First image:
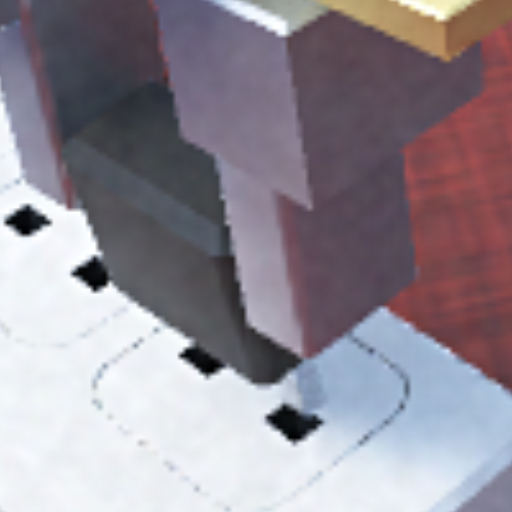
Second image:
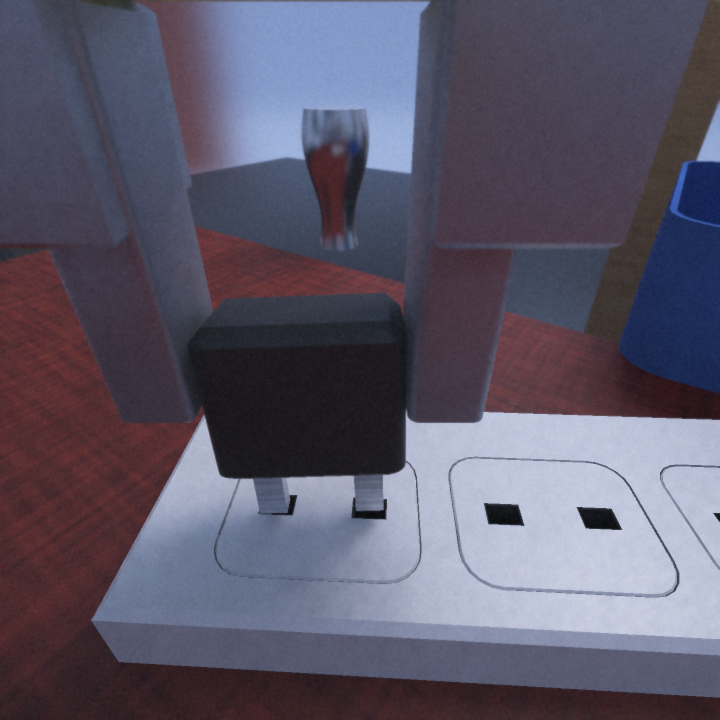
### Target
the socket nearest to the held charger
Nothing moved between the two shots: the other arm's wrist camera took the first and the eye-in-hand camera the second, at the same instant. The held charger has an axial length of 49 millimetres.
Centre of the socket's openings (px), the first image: (249, 387)
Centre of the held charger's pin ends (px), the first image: (256, 369)
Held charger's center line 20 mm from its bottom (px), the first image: (228, 286)
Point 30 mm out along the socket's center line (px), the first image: (216, 246)
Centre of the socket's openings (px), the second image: (323, 506)
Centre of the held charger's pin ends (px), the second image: (322, 506)
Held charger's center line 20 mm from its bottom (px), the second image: (314, 437)
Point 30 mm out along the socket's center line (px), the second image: (316, 409)
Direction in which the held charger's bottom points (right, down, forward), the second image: [0.04, 0.89, 0.46]
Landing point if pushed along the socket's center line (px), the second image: (323, 513)
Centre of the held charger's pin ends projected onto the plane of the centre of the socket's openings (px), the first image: (258, 380)

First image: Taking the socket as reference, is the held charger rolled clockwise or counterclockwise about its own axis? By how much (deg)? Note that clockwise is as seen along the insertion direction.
Counterclockwise, 3°

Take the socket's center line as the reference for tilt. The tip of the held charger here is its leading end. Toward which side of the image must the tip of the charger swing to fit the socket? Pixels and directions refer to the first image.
Left

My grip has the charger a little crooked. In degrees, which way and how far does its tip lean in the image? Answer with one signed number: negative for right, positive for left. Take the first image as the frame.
-4°

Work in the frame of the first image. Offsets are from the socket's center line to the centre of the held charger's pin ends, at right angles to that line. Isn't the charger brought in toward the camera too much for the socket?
No

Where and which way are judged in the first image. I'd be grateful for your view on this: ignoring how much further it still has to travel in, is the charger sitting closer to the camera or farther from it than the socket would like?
farther

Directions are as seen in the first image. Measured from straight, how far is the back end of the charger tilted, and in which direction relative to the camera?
5°, toward the camera

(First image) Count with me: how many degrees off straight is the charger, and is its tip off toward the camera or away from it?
5 degrees, away from the camera.

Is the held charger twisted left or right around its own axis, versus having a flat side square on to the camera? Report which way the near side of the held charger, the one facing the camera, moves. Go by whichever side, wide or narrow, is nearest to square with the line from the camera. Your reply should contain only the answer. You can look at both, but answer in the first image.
Right
